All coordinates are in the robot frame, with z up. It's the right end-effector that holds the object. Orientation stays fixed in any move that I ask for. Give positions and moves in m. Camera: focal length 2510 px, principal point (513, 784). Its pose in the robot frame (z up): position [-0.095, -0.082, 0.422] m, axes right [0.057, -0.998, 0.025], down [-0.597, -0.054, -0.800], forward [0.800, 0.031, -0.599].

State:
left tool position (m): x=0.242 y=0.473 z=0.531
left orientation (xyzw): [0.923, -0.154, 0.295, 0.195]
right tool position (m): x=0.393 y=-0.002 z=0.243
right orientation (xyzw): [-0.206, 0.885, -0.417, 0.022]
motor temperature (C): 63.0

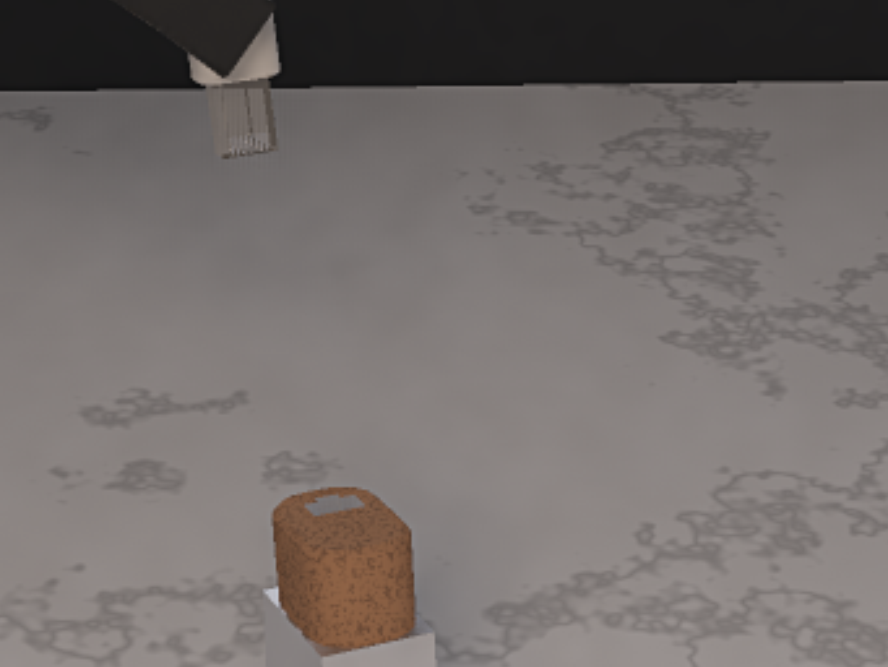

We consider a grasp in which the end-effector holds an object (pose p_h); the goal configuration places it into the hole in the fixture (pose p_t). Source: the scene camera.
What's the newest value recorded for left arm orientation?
[0.923, -0.154, 0.295, 0.195]
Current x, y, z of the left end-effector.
x=0.242 y=0.473 z=0.531
